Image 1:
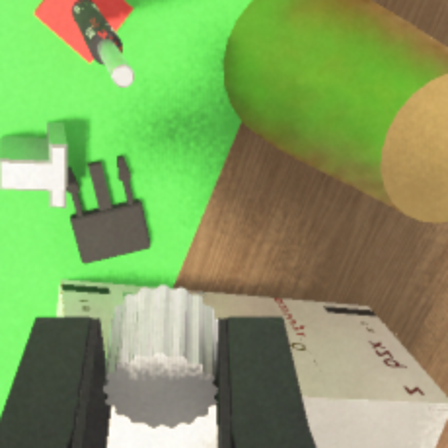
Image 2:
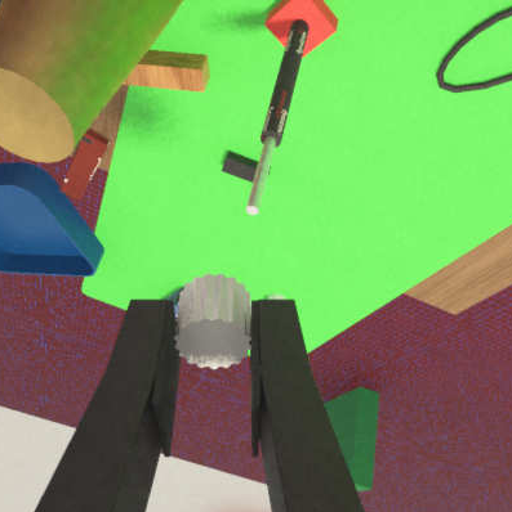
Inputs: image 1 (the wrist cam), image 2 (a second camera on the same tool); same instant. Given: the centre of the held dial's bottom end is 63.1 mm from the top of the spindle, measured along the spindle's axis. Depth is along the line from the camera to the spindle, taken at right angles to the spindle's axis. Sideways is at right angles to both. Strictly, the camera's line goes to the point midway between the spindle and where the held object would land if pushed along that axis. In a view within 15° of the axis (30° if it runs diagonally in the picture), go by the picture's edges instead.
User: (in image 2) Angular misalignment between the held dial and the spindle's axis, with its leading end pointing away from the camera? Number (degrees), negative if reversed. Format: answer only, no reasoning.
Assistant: 17
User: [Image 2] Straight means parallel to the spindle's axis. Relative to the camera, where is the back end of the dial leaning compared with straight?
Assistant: Toward the camera
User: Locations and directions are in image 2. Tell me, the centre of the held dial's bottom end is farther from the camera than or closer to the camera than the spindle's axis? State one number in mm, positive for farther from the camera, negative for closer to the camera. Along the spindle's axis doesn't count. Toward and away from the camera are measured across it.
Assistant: -33.5
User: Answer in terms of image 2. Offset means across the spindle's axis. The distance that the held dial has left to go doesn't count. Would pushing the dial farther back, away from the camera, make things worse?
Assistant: No
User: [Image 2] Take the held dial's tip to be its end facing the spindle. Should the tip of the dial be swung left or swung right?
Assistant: It should be swung right.
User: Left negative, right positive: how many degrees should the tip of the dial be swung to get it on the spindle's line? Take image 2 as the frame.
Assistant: 9°
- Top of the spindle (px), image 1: (123, 76)
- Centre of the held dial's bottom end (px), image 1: (164, 325)
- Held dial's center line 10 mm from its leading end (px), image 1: (162, 364)
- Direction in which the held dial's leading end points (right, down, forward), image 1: [0.00, -0.71, 0.71]
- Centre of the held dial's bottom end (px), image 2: (215, 299)
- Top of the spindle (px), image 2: (252, 211)
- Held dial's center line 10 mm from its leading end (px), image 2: (214, 325)
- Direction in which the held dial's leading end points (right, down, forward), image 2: [0.00, -0.71, 0.71]
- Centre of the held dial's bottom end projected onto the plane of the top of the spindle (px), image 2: (257, 147)
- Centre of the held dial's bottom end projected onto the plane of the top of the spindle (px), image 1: (125, 209)
